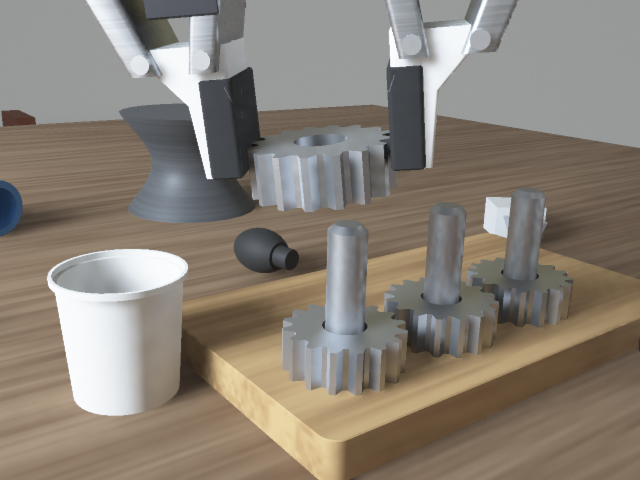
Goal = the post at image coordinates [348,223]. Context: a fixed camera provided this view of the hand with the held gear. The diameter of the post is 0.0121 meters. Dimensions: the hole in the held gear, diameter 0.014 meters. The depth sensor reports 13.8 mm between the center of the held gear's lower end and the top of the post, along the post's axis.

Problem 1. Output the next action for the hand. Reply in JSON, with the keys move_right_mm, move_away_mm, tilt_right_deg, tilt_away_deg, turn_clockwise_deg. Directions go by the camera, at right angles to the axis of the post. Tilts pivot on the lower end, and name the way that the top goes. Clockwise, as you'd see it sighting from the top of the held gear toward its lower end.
{"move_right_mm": 7.0, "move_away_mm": 15.3, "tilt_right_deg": 6, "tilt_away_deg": 3, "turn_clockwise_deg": 0}

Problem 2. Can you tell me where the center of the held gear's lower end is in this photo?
(324, 189)

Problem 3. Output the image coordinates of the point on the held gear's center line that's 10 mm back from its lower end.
(321, 152)

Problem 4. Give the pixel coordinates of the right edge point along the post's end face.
(362, 224)

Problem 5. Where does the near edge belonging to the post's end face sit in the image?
(348, 227)

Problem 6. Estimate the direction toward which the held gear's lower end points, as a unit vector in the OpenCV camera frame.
[0.08, 0.93, 0.35]

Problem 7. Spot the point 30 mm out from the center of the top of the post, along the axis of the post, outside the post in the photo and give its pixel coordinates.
(352, 120)

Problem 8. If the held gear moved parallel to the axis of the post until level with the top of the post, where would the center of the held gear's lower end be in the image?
(323, 238)
